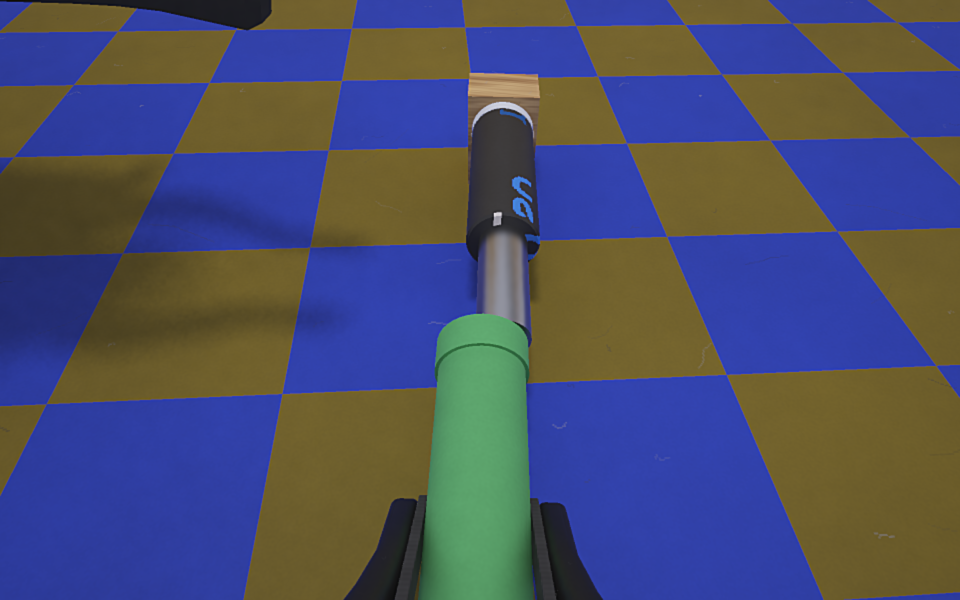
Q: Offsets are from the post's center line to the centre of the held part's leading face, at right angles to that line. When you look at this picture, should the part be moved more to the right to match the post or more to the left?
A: right

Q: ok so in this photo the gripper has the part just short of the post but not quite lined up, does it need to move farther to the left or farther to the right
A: farther to the right

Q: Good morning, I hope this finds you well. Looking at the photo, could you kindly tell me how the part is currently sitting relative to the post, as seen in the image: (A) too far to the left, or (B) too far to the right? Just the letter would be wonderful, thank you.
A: A
